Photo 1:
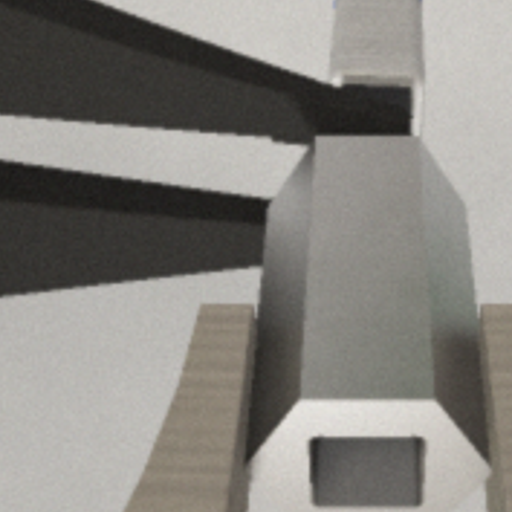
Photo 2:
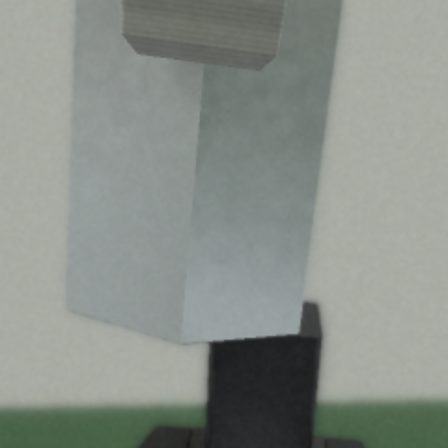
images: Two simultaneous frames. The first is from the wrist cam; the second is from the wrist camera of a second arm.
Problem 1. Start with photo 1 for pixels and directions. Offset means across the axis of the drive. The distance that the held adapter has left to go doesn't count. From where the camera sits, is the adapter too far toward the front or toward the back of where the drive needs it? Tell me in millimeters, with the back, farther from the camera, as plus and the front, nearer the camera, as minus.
-9.2 mm

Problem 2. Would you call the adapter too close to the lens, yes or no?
Yes

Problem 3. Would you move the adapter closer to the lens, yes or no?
No

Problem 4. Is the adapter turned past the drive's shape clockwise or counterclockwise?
counterclockwise

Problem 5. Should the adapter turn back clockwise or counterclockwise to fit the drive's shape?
clockwise

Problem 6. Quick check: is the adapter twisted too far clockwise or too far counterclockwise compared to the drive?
counterclockwise

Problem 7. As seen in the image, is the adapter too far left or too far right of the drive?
Too far left

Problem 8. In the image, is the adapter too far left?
Yes

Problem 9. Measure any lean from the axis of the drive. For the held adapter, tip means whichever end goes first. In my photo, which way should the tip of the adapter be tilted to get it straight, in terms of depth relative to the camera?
Away from the camera

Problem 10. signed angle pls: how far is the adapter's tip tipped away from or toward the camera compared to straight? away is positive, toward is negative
-3°

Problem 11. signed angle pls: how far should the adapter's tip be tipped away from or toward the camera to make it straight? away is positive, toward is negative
+3°
